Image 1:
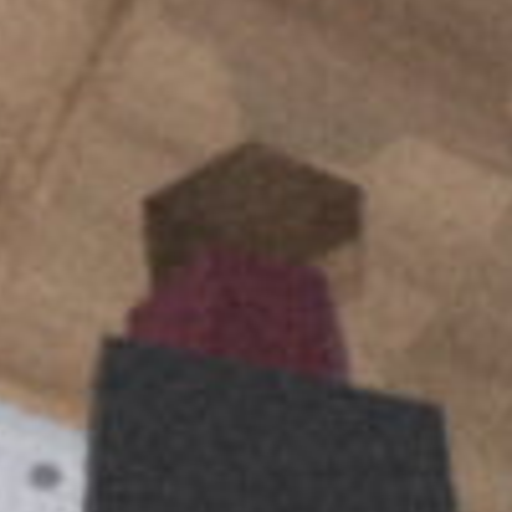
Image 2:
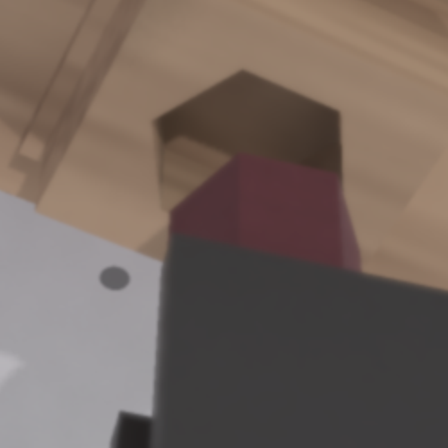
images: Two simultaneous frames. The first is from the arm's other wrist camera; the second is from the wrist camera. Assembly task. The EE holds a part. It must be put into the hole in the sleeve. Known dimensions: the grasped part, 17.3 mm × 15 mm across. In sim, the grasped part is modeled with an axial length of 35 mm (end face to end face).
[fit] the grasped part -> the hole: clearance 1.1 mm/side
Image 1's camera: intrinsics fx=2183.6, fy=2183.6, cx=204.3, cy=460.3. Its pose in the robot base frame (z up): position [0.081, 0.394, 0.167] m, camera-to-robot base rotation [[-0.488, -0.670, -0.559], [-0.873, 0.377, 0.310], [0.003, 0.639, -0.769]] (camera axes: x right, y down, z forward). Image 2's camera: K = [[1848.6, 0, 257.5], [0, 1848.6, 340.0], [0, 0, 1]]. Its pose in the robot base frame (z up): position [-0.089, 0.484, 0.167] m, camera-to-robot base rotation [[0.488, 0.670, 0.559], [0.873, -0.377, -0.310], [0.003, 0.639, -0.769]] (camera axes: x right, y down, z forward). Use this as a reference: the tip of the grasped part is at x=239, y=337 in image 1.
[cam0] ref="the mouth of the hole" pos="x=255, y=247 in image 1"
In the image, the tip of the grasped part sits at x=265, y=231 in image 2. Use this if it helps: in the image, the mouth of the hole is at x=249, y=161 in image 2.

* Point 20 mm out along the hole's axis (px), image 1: x=261, y=406
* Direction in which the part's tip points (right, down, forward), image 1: [0.00, -0.64, 0.77]
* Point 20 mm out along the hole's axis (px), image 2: x=248, y=295
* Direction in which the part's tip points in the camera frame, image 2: [0.00, -0.64, 0.77]
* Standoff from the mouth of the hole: 11.3 mm
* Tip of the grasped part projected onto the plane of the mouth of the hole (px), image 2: x=265, y=158
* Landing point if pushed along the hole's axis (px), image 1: x=236, y=251

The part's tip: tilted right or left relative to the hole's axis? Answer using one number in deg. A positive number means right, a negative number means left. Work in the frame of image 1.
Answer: 0

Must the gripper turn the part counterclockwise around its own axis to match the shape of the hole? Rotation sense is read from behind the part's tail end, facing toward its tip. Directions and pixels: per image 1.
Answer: No

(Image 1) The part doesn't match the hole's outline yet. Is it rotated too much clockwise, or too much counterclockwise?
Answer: It's rotated too much counterclockwise.

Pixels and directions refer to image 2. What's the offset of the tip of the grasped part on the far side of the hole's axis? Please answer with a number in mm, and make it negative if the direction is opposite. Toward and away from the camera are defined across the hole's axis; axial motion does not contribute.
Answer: -0.3
